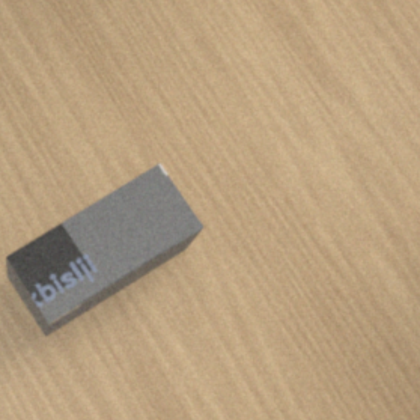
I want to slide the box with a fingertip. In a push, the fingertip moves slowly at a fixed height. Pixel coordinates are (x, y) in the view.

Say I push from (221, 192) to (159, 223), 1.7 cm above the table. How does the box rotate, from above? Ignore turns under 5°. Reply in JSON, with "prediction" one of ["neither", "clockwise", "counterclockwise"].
{"prediction": "neither"}
